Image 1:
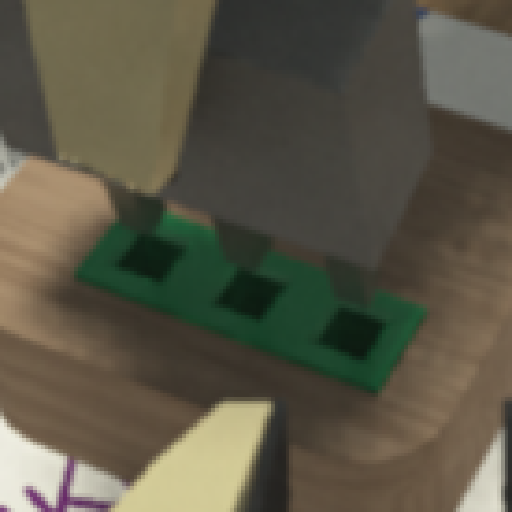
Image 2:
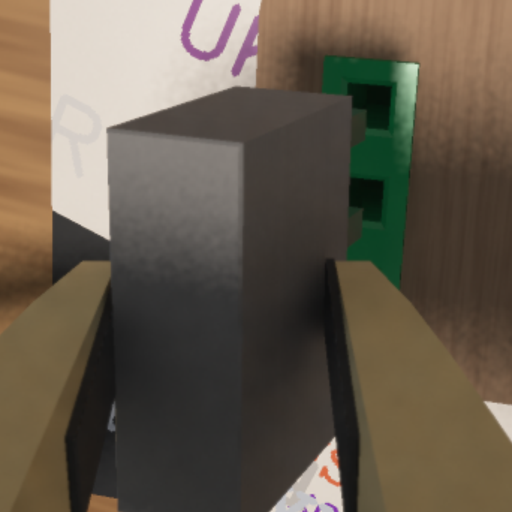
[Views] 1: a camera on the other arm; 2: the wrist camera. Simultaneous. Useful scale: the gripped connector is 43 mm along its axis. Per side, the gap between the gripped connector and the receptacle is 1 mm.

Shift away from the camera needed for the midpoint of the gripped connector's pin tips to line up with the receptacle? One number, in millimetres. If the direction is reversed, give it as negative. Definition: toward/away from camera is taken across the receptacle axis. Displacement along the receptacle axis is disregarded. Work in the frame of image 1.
0.7
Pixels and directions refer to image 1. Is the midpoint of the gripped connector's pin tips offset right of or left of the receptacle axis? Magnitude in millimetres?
Right, 0.5 mm
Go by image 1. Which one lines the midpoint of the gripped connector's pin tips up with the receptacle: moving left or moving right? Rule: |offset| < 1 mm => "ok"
ok
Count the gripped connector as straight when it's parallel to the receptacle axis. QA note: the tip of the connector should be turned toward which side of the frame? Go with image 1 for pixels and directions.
Left
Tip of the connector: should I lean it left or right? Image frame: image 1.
Left.
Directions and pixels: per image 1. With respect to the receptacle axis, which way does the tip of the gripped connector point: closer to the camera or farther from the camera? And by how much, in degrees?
Farther, 9°
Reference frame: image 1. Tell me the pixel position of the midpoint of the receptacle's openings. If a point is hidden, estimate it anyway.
(249, 289)
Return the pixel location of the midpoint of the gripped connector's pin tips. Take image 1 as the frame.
(249, 252)
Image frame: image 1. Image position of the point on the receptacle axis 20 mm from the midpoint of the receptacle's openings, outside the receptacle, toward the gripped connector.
(231, 153)
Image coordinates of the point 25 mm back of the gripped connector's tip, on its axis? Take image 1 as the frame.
(202, 102)
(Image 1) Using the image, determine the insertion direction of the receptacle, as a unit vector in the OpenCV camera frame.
[-0.02, 0.61, 0.79]
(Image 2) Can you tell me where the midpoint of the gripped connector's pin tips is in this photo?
(348, 220)
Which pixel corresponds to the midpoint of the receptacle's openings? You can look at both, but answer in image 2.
(360, 200)
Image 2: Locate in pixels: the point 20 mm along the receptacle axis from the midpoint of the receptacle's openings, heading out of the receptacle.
(330, 246)
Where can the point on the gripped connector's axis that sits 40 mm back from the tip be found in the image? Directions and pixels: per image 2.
(190, 331)
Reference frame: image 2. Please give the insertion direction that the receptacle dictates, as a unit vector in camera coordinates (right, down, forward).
[0.25, -0.27, 0.93]
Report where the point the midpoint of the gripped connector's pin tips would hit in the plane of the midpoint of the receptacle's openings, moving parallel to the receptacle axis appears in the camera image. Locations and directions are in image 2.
(357, 206)
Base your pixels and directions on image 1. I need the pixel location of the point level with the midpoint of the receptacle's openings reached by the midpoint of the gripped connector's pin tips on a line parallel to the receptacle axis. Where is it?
(254, 294)
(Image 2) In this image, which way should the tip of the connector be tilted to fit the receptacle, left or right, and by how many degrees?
Left, 11 degrees
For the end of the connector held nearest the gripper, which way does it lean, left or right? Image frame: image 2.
left
